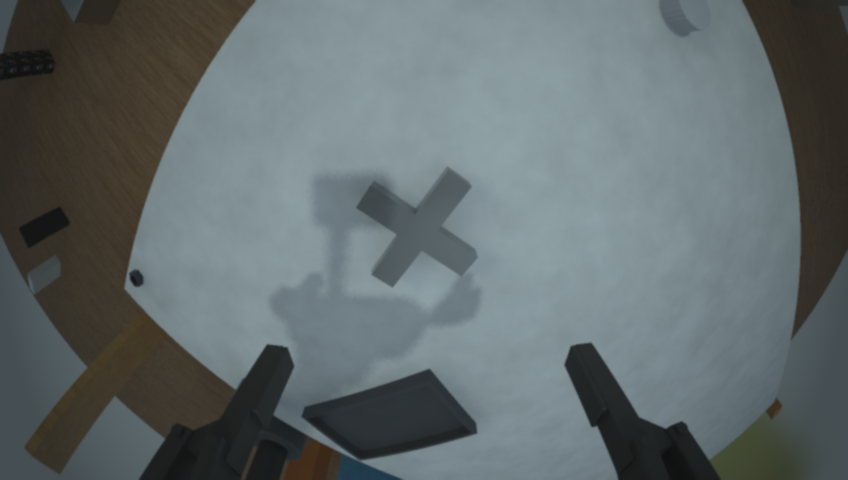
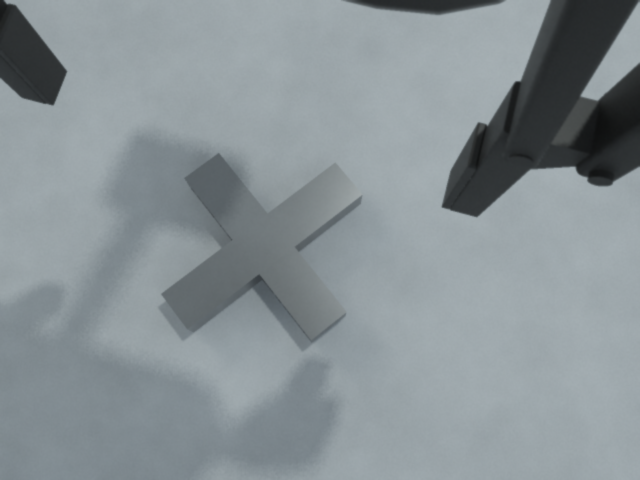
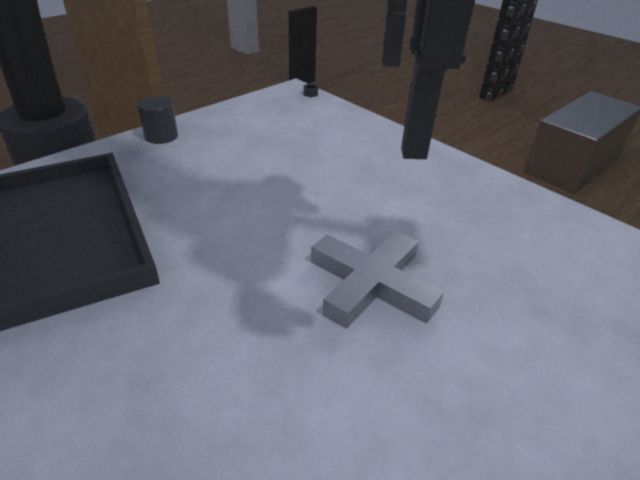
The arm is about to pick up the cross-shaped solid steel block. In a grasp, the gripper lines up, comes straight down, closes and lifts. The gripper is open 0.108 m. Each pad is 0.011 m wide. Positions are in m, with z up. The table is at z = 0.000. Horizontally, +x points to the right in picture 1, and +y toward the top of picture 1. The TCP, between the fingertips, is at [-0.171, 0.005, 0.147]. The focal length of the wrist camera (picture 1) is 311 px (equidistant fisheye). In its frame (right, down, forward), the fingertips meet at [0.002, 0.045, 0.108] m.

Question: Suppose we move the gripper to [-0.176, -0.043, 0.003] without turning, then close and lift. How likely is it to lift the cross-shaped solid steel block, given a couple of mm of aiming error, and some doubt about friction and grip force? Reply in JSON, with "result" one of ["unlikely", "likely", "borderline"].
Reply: {"result": "unlikely"}

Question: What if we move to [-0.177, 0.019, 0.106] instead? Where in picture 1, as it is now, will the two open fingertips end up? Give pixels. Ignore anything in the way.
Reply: [305, 274] and [532, 273]

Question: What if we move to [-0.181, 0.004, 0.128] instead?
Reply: [286, 328] and [531, 329]

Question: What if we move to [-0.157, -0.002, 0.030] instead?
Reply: [372, 248] and [523, 247]

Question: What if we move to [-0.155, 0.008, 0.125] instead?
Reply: [340, 320] and [583, 314]

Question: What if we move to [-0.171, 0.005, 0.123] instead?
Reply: [309, 320] and [549, 319]

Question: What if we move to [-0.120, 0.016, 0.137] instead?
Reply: [423, 326] and [660, 308]

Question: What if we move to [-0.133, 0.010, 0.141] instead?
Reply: [387, 345] and [639, 328]

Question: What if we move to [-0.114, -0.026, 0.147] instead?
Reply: [435, 411] and [645, 384]
